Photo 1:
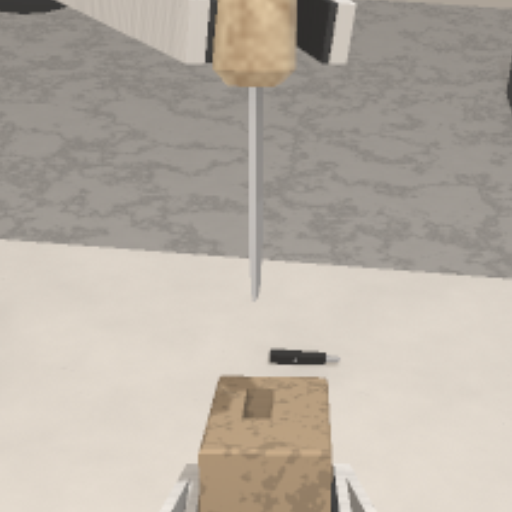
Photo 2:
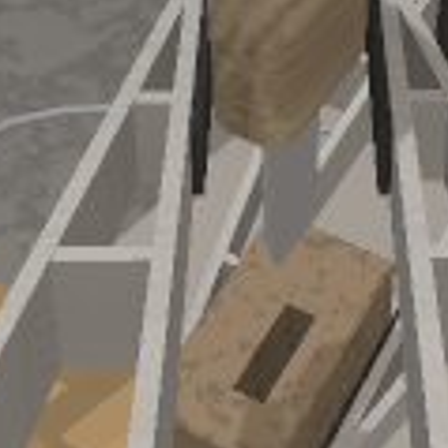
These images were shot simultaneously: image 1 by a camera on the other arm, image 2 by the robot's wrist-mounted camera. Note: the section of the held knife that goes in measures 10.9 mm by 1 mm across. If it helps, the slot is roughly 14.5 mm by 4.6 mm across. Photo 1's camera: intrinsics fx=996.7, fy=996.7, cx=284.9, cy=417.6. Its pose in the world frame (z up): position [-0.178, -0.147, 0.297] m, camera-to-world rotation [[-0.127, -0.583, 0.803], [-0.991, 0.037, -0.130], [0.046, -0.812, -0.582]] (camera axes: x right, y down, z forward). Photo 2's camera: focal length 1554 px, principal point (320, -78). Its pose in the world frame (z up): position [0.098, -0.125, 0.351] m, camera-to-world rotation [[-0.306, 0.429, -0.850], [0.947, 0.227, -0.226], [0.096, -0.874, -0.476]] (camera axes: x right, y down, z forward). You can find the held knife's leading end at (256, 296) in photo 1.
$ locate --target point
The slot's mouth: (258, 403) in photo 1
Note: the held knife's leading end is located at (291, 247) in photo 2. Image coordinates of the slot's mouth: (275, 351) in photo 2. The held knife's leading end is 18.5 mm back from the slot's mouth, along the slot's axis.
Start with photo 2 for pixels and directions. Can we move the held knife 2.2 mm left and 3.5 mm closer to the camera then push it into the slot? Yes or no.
No. Roll the held knife 3° counterclockwise, as seen from its rear end. Then make that move, and slide it straight in.
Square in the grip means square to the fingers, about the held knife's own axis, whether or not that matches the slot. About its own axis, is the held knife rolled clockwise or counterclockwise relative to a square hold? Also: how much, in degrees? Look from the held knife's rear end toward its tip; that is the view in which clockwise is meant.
clockwise, 31°
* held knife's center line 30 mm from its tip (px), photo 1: (256, 86)
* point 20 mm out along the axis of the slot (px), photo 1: (258, 281)
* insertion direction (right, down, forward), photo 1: [-0.01, 0.94, 0.35]
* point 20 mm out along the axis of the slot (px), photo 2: (273, 264)
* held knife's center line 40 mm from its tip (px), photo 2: (291, 28)
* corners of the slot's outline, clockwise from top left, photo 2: (286, 302), (316, 316), (263, 403), (232, 388)
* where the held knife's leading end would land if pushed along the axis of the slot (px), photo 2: (291, 328)
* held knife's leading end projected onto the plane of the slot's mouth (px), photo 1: (256, 412)
